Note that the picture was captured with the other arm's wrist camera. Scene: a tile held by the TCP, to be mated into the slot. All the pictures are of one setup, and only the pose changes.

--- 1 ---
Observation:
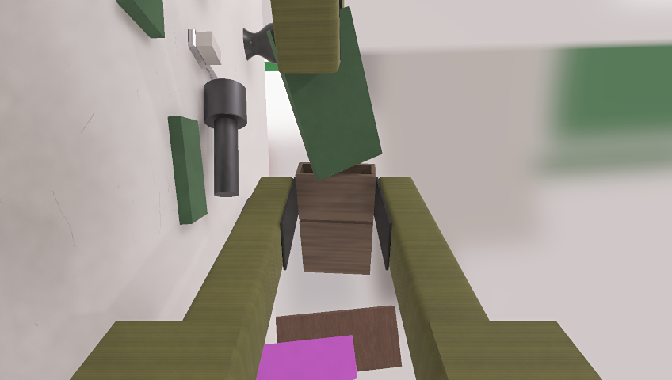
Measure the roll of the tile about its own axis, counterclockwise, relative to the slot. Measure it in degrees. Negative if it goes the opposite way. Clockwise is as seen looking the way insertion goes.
27

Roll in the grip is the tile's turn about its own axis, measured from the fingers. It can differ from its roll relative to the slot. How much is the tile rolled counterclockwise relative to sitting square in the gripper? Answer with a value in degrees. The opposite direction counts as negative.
27

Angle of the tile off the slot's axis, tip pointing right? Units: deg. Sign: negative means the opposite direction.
15
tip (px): (348, 165)
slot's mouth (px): (336, 168)

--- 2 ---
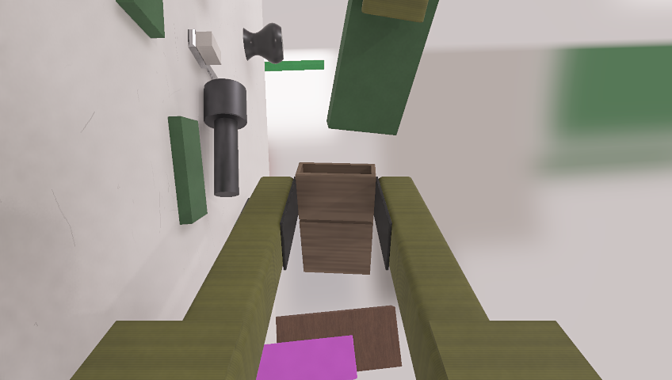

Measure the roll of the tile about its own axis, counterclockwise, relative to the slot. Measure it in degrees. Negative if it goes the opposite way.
13

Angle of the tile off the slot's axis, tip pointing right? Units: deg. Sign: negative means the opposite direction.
-11
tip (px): (361, 128)
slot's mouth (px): (336, 168)

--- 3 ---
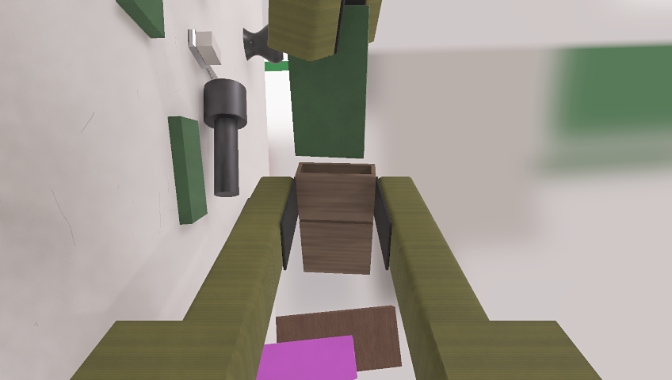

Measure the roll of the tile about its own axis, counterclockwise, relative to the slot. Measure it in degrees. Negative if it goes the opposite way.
-3

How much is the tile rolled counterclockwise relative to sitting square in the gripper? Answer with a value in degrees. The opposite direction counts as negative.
24

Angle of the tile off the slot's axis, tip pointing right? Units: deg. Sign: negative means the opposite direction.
0
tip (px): (330, 154)
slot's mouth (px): (336, 168)

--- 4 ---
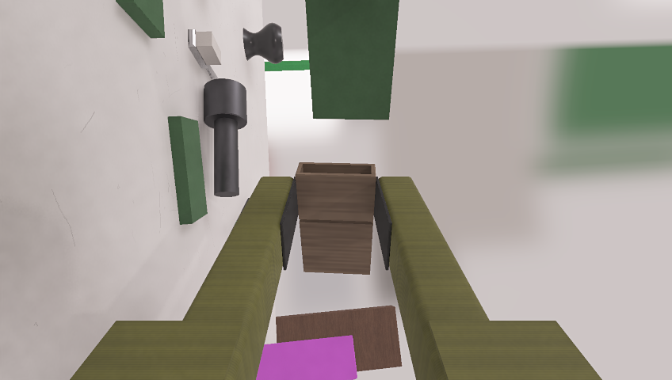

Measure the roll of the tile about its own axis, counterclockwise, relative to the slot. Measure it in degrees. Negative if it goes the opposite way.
0

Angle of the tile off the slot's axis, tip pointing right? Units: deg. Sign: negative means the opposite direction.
0
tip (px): (350, 115)
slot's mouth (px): (336, 168)

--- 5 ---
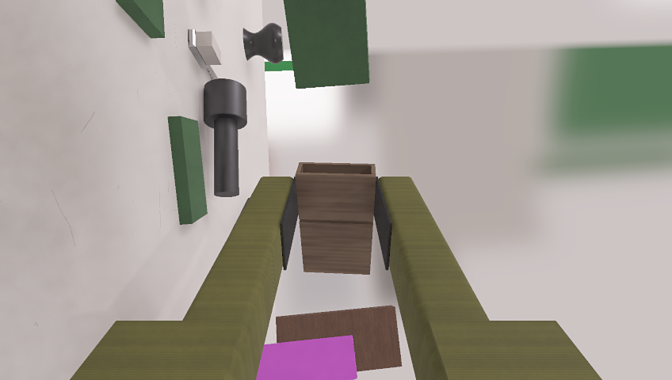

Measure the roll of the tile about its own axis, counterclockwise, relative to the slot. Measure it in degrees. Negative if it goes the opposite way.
-3

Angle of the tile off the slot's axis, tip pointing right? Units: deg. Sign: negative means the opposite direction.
5
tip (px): (333, 85)
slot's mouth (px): (336, 168)
